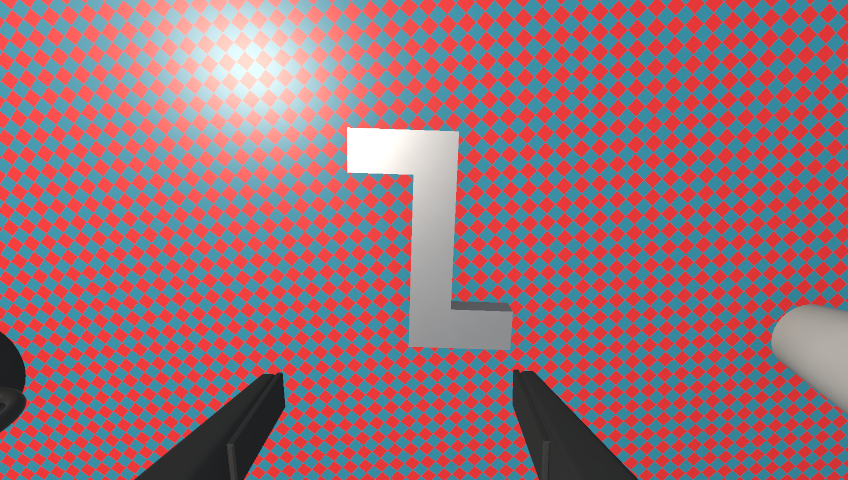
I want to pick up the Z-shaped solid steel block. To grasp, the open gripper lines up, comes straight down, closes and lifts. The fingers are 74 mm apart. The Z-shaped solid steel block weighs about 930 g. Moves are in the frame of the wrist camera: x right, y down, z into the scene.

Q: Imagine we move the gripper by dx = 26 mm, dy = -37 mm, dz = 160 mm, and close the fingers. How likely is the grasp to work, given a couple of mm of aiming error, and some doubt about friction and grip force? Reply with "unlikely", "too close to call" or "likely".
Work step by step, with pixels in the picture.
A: Open fingertips: (395, 257) and (501, 255)
Their height above the table: 6 mm
Way in: clear.
The fingers overlap it by 13 mm from their tips.
Width at the pads: 28 mm
Once gripped, the pads press on it head-on.
Weight: about 930 g
Center of mass: (432, 241), 12 mm horizontally from the middle of where it's gripped
The pads can hold that.
Answer: likely
